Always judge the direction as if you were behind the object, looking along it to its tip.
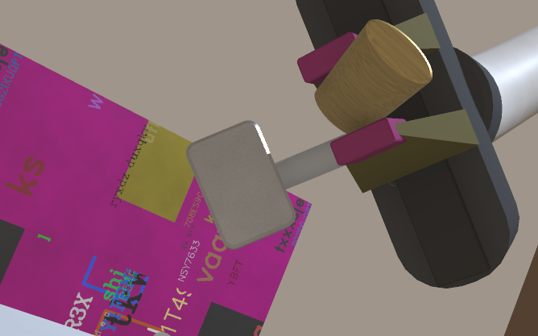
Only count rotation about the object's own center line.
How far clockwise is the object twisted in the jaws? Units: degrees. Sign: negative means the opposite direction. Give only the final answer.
26

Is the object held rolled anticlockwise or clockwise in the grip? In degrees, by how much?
26° clockwise
